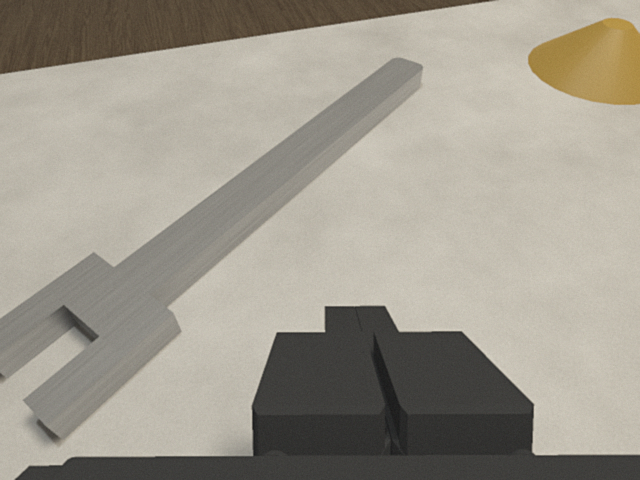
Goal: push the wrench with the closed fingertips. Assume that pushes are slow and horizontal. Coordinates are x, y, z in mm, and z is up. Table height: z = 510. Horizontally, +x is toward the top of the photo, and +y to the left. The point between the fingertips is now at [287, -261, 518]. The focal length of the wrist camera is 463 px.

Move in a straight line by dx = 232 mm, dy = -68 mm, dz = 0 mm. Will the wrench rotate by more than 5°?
No.
